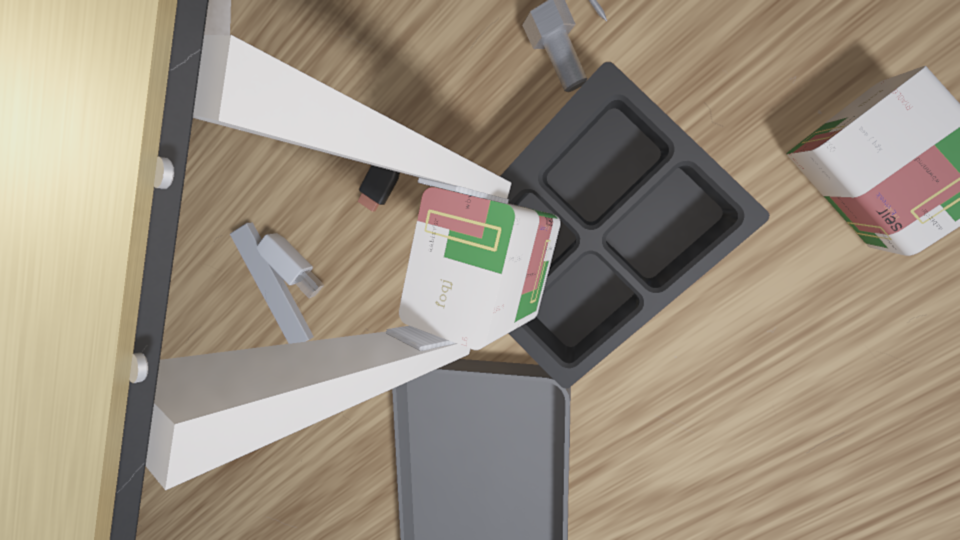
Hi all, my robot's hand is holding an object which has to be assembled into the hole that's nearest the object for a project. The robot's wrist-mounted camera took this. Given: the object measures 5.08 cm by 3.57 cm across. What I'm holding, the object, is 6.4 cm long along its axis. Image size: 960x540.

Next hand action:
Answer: Tilt the object's tail end 9.8° right and 6.2° toward the bottom of the picture, pivoting on its leading end. Roll it 31.5° clockwise, as seen from its tail end. Shift the object 2 mm toward the top of the picture. Then slide it straight in.

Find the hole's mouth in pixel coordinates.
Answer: (517, 250)

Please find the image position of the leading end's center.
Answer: (512, 259)

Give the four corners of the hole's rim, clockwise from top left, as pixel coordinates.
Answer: (527, 188), (580, 240), (508, 309), (459, 260)

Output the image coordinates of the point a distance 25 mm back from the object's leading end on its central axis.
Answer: (493, 262)

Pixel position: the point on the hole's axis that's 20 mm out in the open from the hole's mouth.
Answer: (511, 256)

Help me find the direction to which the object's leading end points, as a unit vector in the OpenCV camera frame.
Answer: [0.39, -0.06, 0.92]

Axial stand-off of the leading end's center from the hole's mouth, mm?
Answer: Can't tell exactly when looking along the axis: about 7 to 32 mm. A side view would help.

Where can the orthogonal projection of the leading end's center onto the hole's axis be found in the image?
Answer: (512, 256)

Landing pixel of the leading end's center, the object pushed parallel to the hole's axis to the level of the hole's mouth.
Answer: (518, 254)

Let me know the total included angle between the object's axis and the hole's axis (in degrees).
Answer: 11.6
